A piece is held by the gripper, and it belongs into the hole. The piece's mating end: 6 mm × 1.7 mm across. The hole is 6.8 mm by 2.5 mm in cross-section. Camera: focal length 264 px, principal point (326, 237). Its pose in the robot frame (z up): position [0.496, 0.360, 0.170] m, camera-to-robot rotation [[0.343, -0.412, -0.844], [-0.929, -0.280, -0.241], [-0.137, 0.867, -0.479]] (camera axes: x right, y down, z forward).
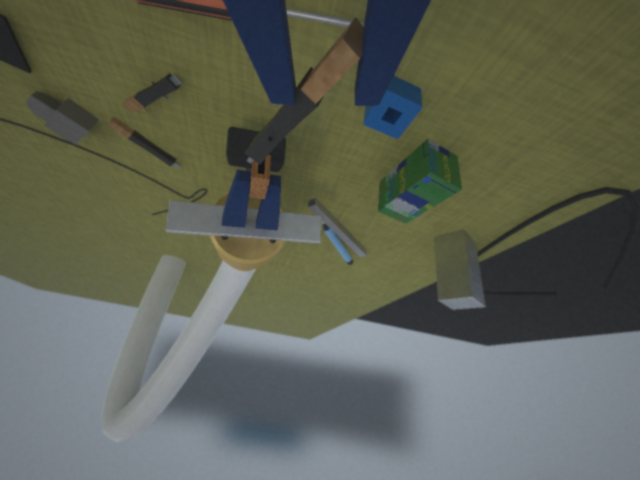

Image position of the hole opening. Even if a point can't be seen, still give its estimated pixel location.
(261, 165)
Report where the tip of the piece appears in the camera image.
(252, 156)
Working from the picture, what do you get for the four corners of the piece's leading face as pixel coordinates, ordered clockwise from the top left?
(253, 150), (257, 152), (250, 163), (246, 160)
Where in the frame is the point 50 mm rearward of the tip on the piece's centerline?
(327, 71)
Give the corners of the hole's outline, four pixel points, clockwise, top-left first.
(258, 157), (265, 158), (264, 174), (257, 173)
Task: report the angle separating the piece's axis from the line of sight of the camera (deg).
33°
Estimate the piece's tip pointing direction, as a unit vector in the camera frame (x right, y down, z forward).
[-0.58, 0.16, 0.80]
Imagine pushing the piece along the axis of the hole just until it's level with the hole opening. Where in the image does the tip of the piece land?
(251, 160)
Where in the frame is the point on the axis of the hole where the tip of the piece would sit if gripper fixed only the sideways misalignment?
(261, 162)
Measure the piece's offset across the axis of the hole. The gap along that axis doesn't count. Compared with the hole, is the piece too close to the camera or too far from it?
Too far
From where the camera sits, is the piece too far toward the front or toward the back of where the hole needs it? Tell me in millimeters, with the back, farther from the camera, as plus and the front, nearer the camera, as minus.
+1.7 mm
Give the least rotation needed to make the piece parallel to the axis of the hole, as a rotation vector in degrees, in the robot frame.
[-4, -4, 17]
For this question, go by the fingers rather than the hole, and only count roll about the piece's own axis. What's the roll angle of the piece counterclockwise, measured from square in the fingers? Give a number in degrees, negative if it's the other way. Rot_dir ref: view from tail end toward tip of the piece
-24
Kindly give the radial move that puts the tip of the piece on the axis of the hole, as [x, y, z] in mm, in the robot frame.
[-0.2, -4.2, 0.9]
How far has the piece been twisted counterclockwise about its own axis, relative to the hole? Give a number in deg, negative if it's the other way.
-24
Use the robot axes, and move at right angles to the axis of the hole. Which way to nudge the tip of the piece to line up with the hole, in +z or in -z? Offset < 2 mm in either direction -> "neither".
neither
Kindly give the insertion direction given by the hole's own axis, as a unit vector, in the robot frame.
[-0.97, 0.00, -0.23]
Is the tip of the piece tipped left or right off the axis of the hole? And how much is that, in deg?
Left, 18°
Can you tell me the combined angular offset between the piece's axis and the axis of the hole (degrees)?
18°
